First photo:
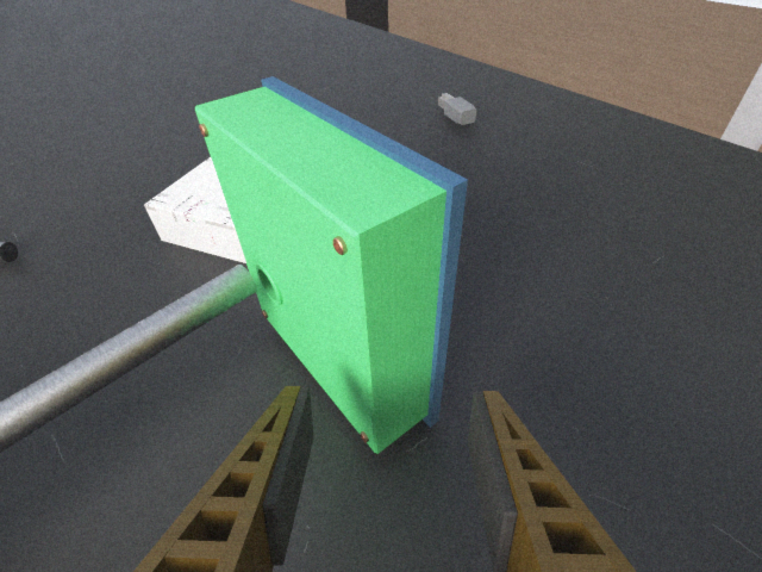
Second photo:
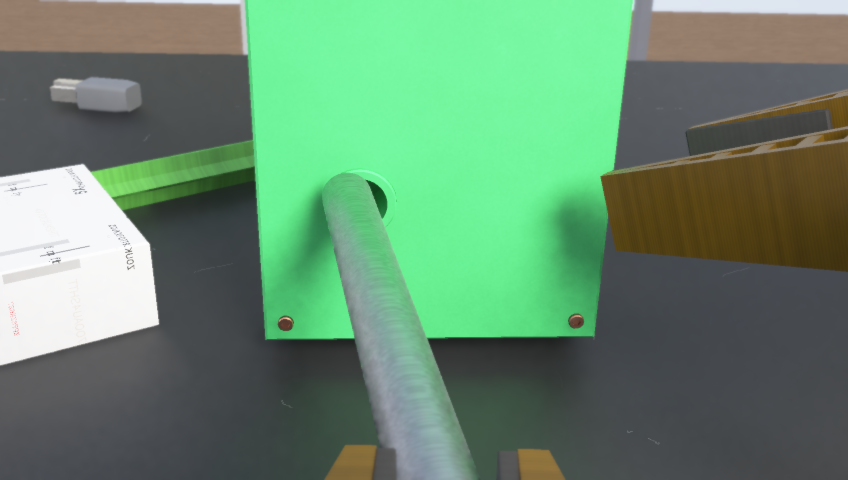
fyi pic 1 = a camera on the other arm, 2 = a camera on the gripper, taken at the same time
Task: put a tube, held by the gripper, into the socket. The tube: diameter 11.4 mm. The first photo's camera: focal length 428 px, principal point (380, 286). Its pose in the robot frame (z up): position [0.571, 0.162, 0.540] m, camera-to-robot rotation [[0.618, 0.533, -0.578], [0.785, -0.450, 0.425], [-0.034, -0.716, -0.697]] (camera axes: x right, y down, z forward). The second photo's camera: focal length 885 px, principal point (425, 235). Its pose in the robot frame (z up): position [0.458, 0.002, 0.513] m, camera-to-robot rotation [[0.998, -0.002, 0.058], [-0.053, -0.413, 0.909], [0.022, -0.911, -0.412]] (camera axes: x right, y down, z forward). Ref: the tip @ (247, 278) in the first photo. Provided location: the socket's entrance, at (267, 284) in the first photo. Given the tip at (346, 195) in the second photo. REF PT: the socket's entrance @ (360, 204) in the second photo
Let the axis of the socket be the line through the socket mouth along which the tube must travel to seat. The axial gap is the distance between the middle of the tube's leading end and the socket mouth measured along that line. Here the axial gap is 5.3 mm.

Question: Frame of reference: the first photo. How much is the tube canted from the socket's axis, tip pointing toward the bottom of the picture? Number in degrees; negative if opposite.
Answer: -5.3
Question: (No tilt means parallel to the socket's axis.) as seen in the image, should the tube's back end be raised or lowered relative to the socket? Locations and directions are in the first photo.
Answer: it should be raised.
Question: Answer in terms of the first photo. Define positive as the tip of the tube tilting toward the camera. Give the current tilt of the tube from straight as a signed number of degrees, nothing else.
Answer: -6.0
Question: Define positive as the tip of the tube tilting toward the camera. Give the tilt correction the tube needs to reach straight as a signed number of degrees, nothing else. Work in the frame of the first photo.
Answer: 6.0
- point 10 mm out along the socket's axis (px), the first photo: (242, 297)
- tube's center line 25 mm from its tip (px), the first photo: (182, 317)
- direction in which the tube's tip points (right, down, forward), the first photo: [0.69, -0.52, 0.50]
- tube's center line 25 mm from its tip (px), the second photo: (360, 241)
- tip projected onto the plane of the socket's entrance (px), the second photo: (347, 187)
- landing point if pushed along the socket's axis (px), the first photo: (260, 271)
